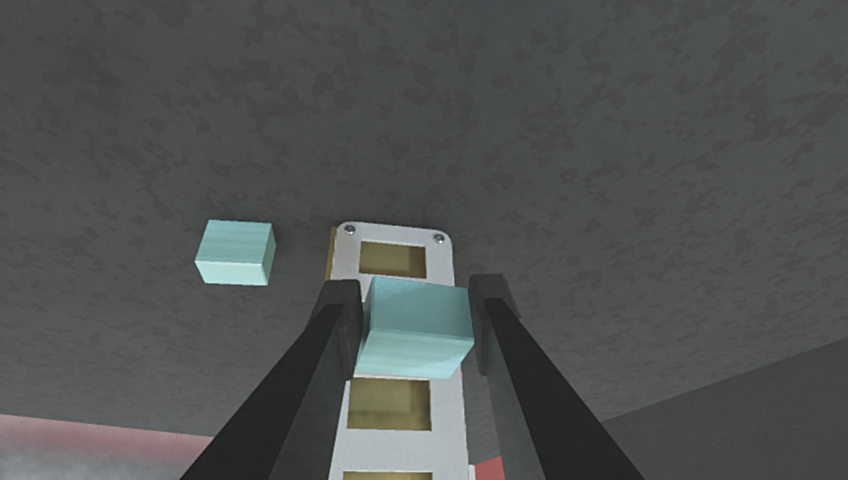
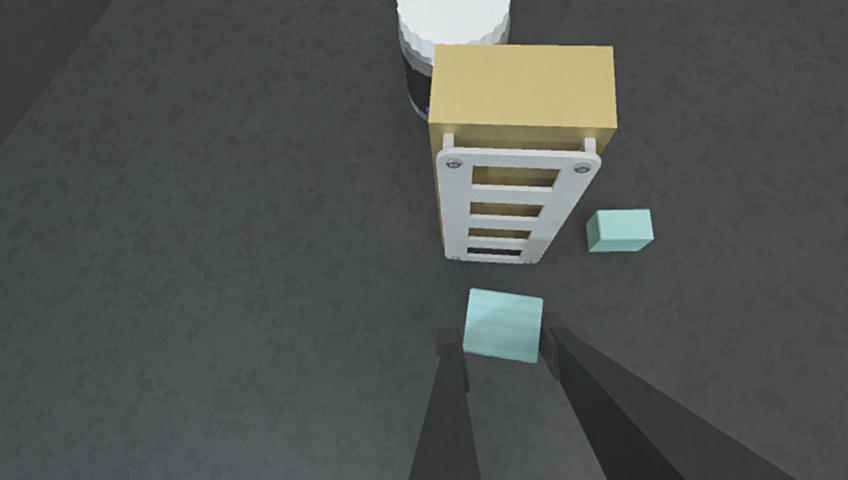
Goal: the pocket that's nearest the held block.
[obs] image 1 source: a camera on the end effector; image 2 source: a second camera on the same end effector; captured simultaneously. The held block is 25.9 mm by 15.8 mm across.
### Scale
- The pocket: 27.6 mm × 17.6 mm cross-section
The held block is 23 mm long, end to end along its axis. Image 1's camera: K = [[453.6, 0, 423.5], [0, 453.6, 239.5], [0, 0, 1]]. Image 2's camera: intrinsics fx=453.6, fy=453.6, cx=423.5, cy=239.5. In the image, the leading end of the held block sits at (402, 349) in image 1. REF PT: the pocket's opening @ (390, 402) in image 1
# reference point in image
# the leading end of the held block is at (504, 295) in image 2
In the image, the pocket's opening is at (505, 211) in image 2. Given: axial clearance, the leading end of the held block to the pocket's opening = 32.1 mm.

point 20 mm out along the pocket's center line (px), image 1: (399, 380)
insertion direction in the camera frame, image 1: [-0.19, 0.60, 0.78]
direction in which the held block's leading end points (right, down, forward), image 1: [-0.27, 0.64, 0.72]
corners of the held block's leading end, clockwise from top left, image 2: (472, 288), (541, 298), (534, 302), (471, 293)
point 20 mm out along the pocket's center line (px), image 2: (504, 261)
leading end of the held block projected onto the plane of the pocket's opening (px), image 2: (506, 216)
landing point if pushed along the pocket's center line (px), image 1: (388, 388)
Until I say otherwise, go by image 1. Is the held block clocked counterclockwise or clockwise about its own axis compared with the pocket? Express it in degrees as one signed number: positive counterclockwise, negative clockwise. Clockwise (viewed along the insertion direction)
0
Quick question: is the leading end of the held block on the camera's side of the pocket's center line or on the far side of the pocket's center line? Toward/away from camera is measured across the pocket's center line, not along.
far side
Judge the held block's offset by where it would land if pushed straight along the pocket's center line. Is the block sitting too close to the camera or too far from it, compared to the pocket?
Too far
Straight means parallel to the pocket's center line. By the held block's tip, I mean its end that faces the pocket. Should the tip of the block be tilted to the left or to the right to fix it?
The tip should be tilted to the right.
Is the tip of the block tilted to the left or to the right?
The tip is tilted to the left.
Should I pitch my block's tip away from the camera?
Yes.
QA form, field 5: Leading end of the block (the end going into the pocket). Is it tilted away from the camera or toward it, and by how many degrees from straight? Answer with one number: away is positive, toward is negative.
-5°
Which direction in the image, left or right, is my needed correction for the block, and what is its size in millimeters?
Right, 2 mm
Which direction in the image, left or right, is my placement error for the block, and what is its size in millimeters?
Left, 2 mm
